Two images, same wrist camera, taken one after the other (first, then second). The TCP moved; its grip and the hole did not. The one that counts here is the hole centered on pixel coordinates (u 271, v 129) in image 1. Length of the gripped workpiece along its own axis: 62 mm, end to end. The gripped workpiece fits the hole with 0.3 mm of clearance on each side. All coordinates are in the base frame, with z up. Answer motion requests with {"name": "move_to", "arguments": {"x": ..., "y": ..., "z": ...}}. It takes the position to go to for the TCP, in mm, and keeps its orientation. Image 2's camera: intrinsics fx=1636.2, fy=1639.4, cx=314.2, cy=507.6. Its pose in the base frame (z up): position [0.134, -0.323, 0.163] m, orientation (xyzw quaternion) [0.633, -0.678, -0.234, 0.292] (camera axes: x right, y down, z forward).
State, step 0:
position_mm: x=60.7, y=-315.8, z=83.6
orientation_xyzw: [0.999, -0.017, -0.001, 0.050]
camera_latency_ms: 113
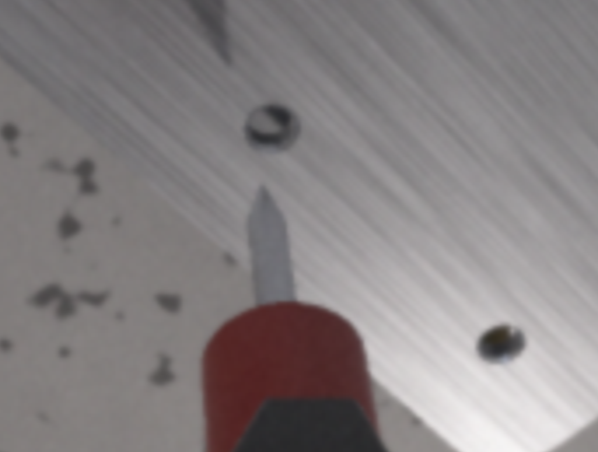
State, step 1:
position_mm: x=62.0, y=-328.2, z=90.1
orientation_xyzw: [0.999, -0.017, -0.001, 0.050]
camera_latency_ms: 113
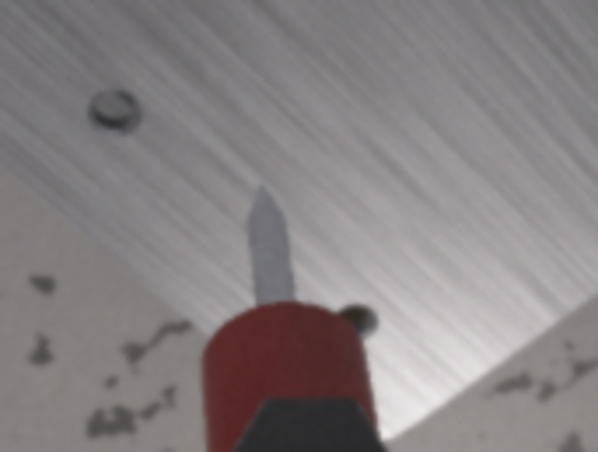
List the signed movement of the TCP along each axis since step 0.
x=1.3, y=-12.4, z=6.5
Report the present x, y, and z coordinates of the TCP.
x=62.0, y=-328.2, z=90.1
